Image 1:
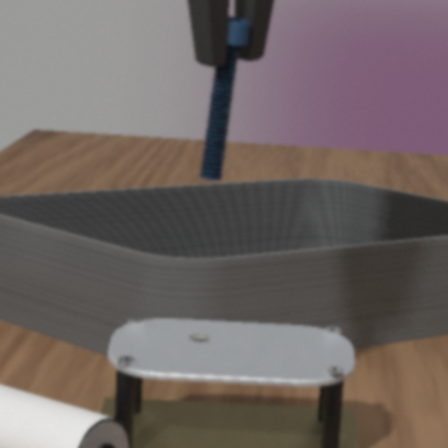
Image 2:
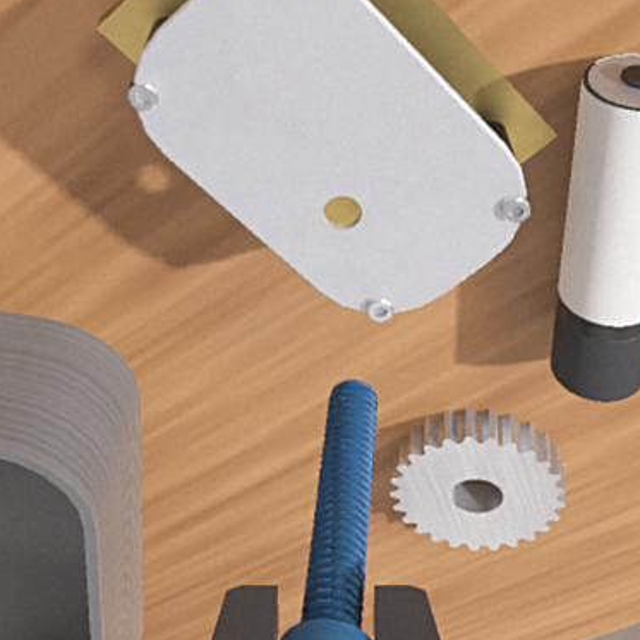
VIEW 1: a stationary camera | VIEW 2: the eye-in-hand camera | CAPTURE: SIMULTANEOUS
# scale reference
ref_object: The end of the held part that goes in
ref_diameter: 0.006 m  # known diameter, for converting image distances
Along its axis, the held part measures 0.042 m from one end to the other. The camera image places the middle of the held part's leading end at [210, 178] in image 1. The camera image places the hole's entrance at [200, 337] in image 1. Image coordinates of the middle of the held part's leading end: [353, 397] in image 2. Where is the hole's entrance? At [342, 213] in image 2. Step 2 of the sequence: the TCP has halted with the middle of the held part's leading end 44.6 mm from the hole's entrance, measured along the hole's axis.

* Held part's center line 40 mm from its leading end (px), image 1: [231, 26]
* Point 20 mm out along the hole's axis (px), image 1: [204, 266]
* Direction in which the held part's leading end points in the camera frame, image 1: [-0.15, 0.97, 0.20]
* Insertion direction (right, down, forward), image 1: [-0.08, 0.96, 0.26]
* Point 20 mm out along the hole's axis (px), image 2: [344, 286]
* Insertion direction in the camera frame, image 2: [0.00, -0.49, 0.87]
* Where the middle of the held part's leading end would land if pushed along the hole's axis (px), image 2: [346, 206]
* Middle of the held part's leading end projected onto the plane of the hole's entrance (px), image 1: [202, 339]
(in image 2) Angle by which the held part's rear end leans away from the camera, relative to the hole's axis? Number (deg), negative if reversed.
-2
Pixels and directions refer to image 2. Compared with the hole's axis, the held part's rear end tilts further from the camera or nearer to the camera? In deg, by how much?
Nearer, 2 degrees
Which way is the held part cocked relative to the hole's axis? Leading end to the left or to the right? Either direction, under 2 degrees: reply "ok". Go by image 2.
Right
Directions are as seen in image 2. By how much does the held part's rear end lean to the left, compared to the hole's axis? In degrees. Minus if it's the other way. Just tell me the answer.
5
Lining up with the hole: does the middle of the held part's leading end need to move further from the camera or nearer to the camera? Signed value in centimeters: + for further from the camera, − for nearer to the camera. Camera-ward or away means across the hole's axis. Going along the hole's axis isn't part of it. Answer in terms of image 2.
0.1
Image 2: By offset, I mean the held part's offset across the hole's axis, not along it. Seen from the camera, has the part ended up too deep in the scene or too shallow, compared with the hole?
Too shallow
